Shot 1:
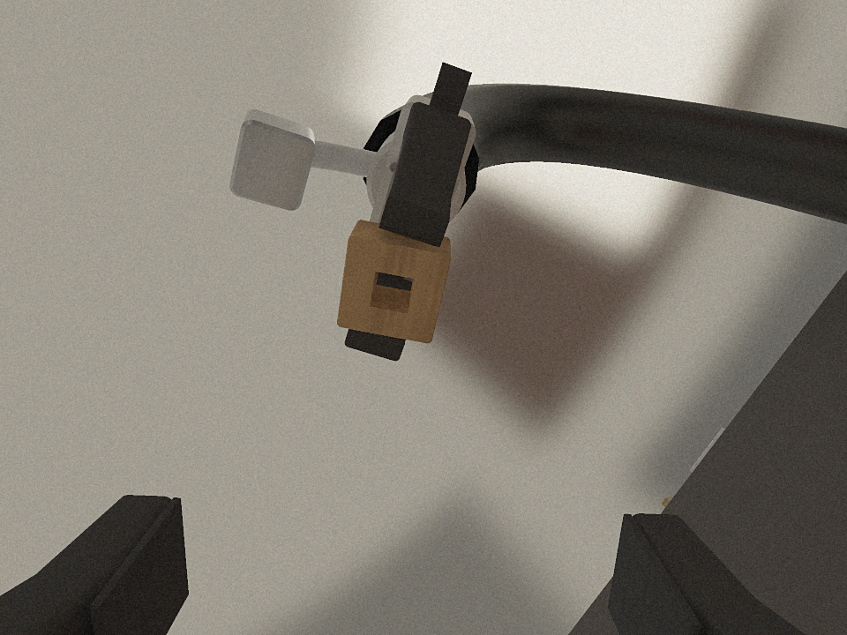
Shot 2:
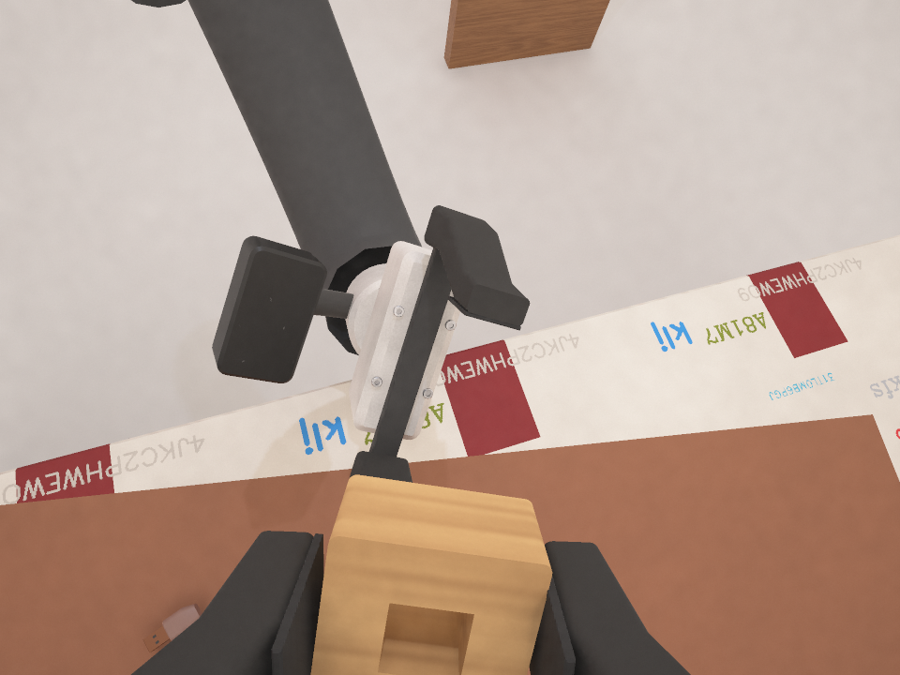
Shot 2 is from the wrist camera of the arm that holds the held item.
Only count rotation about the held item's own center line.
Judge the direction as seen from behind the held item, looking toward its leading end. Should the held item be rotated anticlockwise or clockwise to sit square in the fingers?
anticlockwise
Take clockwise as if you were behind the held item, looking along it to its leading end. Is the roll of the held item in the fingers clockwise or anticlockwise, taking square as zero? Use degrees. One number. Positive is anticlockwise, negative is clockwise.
-7
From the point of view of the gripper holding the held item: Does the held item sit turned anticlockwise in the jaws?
no
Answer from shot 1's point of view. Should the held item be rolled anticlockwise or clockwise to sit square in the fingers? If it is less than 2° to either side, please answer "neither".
clockwise
